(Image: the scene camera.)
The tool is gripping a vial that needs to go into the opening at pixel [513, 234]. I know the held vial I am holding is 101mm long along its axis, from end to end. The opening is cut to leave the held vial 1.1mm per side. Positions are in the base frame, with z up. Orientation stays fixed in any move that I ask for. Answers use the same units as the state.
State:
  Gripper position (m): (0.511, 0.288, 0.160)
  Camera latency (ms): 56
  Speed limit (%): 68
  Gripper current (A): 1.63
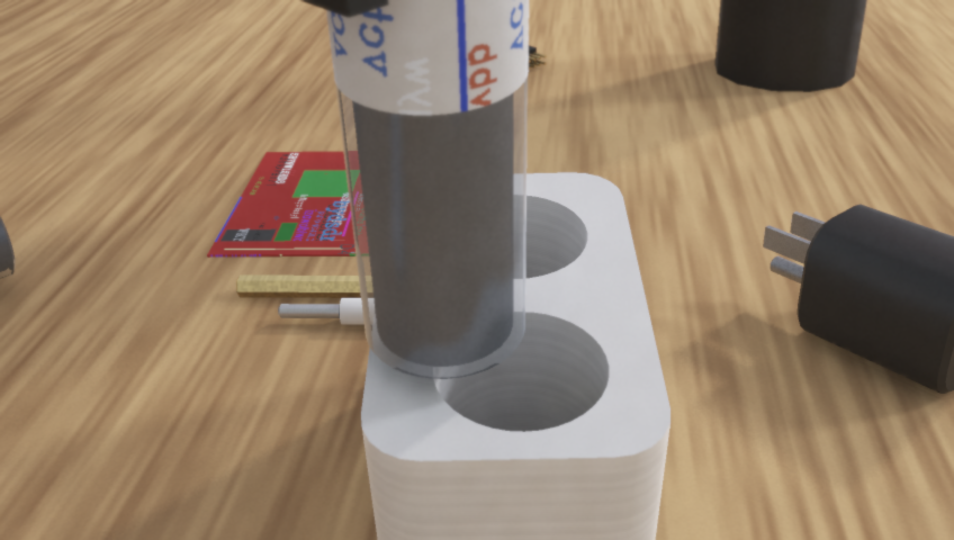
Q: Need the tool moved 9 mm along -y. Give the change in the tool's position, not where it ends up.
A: (0.000, -0.009, 0.000)
